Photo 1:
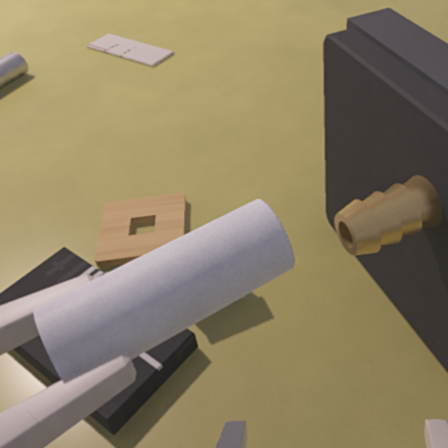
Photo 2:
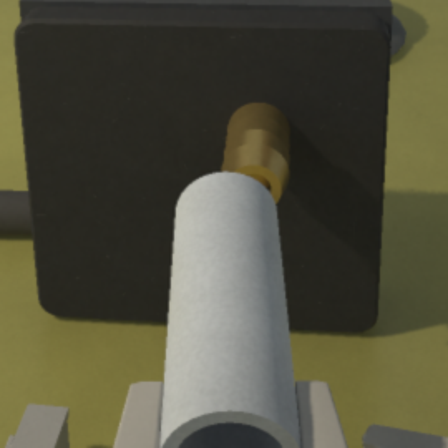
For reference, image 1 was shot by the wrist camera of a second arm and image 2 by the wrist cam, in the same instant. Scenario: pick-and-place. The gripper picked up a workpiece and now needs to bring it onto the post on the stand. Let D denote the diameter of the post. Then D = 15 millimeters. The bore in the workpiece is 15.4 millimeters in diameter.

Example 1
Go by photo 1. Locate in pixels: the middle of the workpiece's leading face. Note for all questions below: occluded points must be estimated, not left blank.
(274, 233)
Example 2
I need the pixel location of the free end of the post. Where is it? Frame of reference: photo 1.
(345, 234)
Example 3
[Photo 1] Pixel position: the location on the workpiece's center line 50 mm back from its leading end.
(74, 339)
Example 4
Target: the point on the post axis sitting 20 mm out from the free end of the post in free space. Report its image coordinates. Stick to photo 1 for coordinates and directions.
(276, 263)
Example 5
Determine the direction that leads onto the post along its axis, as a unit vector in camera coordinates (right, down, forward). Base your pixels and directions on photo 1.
[0.88, -0.31, 0.37]
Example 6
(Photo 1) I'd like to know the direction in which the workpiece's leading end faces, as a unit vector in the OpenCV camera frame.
[0.83, -0.40, 0.39]
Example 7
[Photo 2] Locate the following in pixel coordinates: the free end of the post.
(253, 189)
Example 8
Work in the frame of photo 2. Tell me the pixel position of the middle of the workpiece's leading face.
(226, 214)
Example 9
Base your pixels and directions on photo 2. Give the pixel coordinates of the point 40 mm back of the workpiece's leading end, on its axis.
(229, 380)
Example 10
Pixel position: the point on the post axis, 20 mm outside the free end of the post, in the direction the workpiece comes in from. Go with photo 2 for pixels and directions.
(248, 246)
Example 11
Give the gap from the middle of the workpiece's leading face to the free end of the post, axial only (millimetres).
18.0 mm
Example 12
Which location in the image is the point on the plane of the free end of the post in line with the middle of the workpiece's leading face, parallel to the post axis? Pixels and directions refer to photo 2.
(232, 165)
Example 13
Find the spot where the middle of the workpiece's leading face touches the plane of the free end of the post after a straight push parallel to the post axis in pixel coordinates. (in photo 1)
(337, 208)
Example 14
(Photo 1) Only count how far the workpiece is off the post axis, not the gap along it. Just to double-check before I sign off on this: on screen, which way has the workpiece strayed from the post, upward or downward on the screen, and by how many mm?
Upward, 7.0 mm
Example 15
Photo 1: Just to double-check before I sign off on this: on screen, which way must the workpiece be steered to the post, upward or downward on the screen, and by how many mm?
Downward, 7.0 mm
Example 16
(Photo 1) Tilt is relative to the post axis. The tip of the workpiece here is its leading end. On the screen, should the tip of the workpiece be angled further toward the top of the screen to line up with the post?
No
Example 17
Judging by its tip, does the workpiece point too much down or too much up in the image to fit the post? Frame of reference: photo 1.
up
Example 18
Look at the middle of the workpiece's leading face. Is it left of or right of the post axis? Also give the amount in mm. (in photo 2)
Left, 5.0 mm
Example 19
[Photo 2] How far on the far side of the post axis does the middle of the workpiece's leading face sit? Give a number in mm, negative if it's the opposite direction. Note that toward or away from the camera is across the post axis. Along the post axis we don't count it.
-5.1
